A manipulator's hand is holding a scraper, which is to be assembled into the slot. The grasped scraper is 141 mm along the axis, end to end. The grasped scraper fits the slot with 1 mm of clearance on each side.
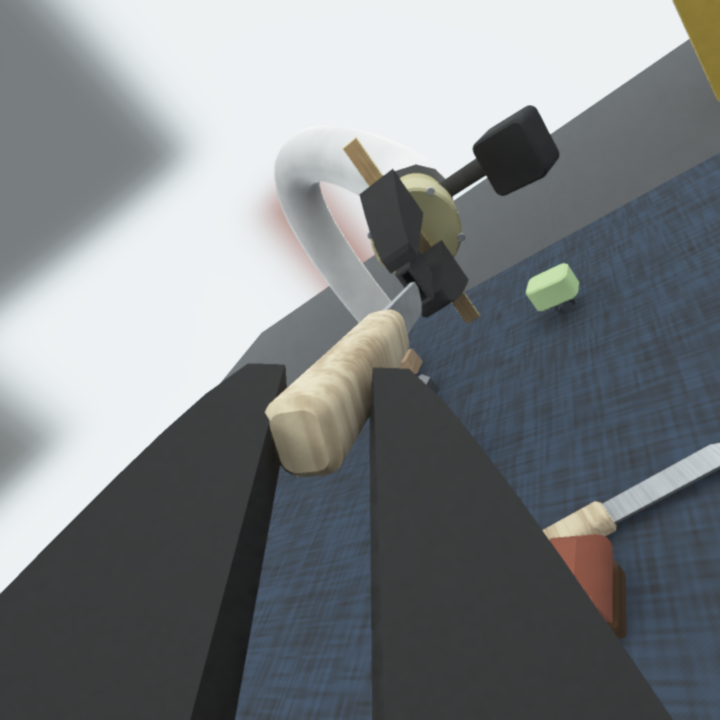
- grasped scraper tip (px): (418, 294)
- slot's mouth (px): (414, 287)
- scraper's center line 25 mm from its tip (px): (409, 306)
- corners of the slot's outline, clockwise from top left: (401, 276), (408, 271), (427, 298), (420, 302)
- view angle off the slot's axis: 20.0 degrees
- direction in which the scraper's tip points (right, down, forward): [0.25, -0.30, 0.92]
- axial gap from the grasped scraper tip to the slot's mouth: 11.8 mm
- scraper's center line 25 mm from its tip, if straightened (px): (419, 317)
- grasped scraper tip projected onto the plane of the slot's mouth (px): (418, 285)
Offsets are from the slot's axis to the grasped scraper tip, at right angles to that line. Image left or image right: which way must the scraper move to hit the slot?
Image left
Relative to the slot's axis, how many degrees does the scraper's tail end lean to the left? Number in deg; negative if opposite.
8.6
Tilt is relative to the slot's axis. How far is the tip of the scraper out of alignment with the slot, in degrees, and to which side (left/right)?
8.6 degrees, right
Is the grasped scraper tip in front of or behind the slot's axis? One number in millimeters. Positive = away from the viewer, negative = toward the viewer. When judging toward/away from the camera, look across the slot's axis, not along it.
-0.9
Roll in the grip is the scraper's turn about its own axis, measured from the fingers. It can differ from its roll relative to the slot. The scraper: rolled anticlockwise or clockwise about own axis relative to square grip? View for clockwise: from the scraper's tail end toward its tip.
anticlockwise
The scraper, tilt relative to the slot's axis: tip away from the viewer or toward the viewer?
away
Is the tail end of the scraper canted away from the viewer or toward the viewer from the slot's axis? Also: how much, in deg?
10.7 degrees toward
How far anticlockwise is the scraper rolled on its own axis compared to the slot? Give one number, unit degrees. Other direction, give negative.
-20.9
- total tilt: 13.7 degrees
